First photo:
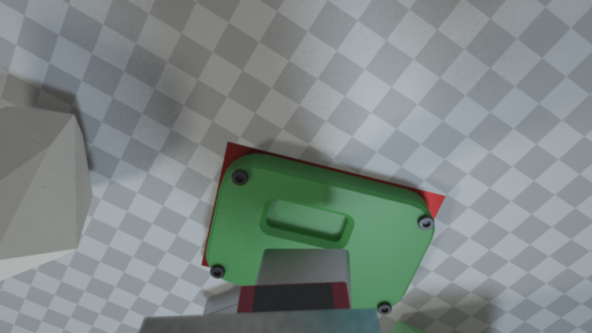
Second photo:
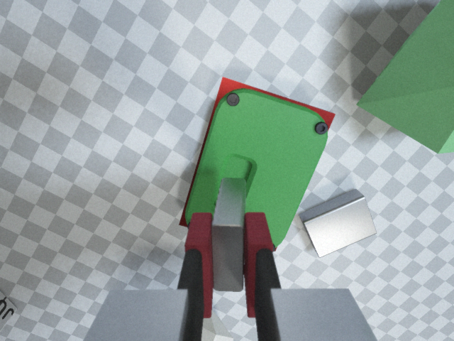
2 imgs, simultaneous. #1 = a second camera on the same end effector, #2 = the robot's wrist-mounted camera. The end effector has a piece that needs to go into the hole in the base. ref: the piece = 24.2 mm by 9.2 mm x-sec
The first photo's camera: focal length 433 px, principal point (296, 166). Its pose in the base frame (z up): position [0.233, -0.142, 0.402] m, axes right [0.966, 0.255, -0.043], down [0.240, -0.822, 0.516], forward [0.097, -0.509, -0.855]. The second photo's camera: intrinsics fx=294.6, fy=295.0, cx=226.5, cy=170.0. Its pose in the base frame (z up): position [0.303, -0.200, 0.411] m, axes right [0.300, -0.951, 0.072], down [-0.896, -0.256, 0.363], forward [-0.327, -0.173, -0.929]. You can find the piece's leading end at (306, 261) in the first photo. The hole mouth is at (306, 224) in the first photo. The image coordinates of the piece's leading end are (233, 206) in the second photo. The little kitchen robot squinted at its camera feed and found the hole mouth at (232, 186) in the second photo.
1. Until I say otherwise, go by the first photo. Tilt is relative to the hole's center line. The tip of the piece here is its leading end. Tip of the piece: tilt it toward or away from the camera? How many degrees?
Toward, 4°

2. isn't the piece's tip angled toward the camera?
no

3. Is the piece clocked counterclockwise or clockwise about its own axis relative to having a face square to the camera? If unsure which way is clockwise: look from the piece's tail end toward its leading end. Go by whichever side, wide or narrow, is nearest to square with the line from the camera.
counterclockwise

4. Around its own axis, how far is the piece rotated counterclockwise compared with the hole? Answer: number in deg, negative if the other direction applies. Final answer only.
+18

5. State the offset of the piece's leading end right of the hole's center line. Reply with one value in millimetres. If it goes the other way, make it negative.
0

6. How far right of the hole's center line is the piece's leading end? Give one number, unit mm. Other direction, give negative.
0

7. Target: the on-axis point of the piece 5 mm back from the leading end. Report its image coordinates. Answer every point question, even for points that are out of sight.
(305, 272)

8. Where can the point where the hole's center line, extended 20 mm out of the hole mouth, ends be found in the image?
(306, 265)

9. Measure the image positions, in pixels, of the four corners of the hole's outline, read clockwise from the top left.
(271, 201), (350, 220), (340, 246), (264, 229)

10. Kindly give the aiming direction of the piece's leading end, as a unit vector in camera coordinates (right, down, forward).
[0.09, -0.39, 0.92]

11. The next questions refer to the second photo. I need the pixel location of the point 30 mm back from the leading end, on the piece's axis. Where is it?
(227, 258)

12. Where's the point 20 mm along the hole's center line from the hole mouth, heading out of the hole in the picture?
(233, 207)

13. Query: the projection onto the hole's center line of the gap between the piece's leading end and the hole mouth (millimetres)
18 mm

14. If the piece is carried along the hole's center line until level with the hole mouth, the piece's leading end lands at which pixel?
(233, 187)

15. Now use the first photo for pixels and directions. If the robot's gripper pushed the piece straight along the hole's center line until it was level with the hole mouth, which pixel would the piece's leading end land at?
(306, 225)
